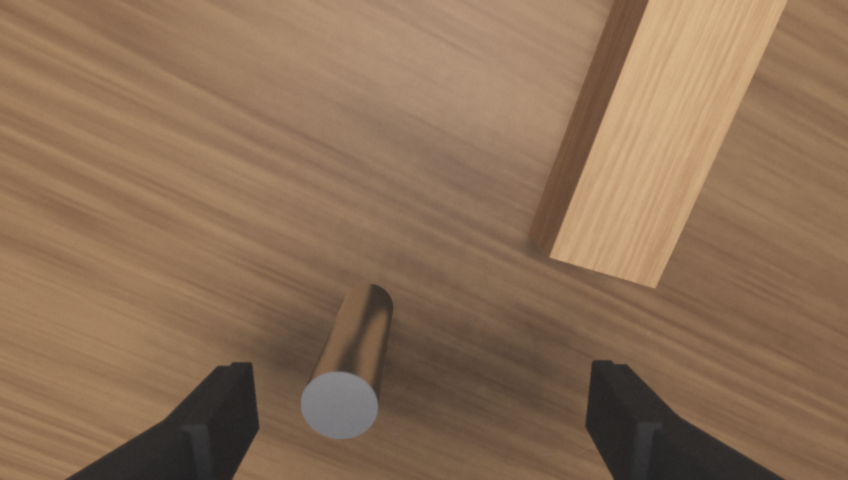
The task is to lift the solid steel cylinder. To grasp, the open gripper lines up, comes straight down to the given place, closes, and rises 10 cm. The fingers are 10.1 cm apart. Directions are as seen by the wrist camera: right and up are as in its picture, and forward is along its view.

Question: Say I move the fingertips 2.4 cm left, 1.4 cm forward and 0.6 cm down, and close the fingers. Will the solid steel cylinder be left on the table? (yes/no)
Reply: no

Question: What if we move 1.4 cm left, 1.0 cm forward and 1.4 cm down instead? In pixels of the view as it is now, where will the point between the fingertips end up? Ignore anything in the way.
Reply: (379, 426)

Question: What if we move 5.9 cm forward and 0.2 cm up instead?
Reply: (422, 344)

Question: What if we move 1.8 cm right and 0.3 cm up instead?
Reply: (480, 385)

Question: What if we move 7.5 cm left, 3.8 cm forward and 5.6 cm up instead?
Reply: (231, 217)
